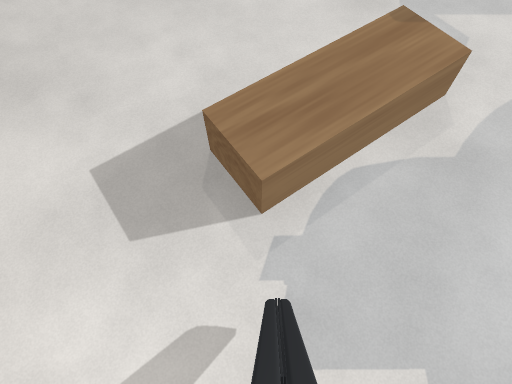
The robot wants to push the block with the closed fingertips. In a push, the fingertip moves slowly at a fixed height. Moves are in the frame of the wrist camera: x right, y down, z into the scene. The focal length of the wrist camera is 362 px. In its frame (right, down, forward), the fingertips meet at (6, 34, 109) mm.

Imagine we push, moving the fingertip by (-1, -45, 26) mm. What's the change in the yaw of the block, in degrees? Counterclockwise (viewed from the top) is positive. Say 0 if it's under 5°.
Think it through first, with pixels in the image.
The push goes from (277, 305) to (271, 161).
In the image, it goes mostly up.
The center of mass is at (338, 101). Projected to the push's height, it's at (337, 105).
The push's line passes left of the center of mass.
Pushing up, left of the center of mass, turns it clockwise.
Answer: -12

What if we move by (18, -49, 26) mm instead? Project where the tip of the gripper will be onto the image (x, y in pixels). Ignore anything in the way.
(321, 151)

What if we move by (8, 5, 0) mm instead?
(304, 321)
